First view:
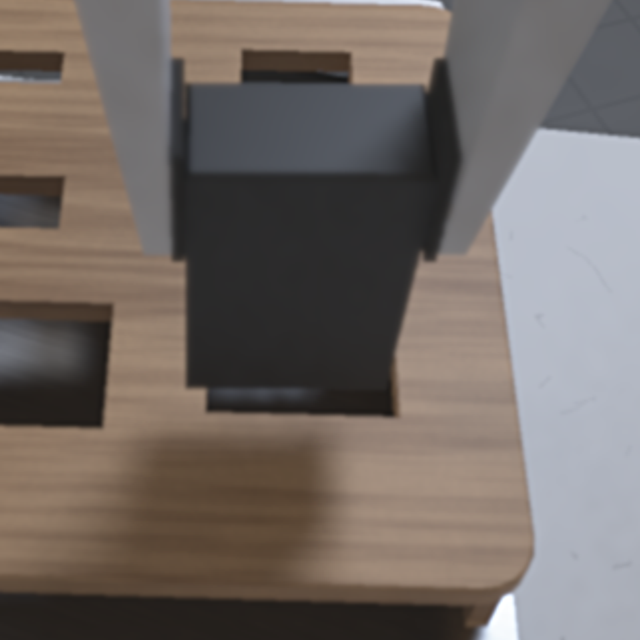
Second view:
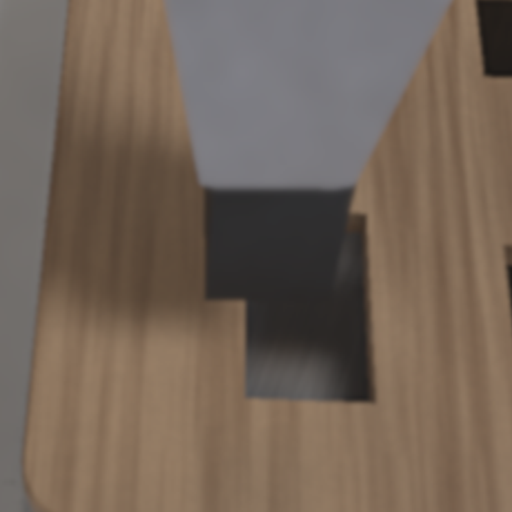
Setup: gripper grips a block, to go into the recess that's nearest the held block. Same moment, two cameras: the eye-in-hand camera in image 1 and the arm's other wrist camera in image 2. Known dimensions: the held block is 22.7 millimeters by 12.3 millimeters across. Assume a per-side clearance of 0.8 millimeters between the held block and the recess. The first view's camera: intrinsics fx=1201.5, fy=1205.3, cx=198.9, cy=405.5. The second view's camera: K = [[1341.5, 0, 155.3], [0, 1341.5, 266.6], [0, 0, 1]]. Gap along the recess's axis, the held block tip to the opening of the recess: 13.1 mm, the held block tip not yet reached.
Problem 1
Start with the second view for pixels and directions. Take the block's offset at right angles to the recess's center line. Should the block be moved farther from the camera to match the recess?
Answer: No
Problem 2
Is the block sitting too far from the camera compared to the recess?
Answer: Yes
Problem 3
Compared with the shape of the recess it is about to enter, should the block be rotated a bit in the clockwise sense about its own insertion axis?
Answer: Yes
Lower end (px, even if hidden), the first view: [283, 347]
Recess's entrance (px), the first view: [301, 369]
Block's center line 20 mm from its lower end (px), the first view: [296, 234]
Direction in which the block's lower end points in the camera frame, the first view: [-0.01, 0.53, 0.85]
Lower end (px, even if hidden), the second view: [262, 209]
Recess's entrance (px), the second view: [308, 301]
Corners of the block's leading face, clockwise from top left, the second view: [207, 125], [311, 126], [322, 299], [210, 298]
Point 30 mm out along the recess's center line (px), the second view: [342, 135]
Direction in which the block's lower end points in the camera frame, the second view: [-0.01, 0.52, 0.85]
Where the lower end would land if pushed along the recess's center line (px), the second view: [254, 275]
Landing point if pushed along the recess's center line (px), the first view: [277, 408]
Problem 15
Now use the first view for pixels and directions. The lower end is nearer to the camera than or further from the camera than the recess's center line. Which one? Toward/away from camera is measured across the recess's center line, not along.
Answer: Nearer
